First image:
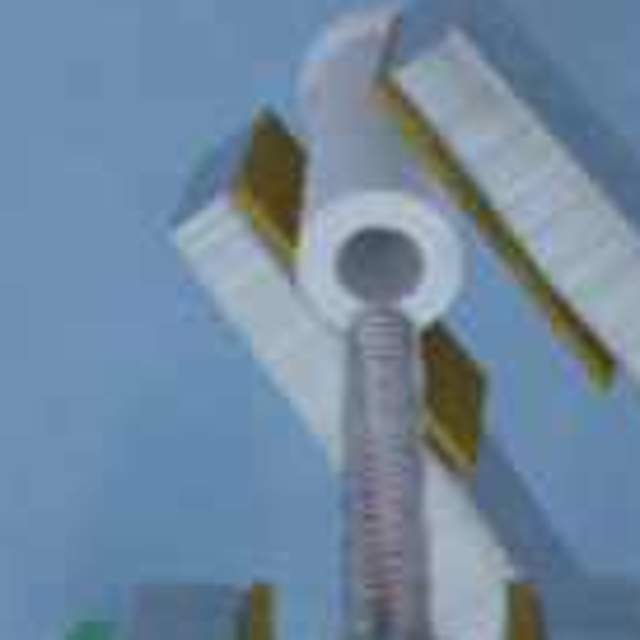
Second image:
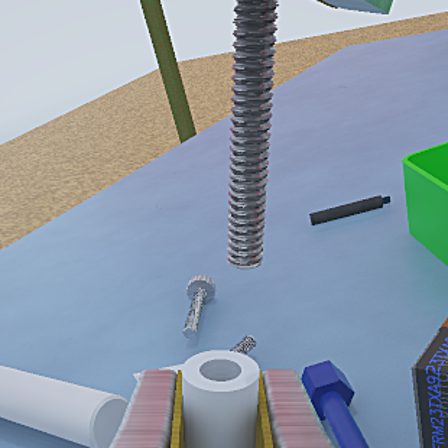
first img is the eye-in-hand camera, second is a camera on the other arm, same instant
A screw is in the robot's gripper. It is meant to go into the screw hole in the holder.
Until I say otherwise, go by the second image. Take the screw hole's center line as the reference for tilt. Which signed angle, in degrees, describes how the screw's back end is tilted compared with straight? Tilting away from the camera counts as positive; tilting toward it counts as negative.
-4°
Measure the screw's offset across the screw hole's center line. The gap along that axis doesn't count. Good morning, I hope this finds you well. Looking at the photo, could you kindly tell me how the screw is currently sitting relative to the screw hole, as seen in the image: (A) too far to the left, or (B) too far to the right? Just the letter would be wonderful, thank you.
B
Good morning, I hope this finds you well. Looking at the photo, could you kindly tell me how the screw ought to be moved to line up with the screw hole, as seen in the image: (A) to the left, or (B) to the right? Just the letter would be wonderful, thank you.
A
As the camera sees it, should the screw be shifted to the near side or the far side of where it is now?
the near side
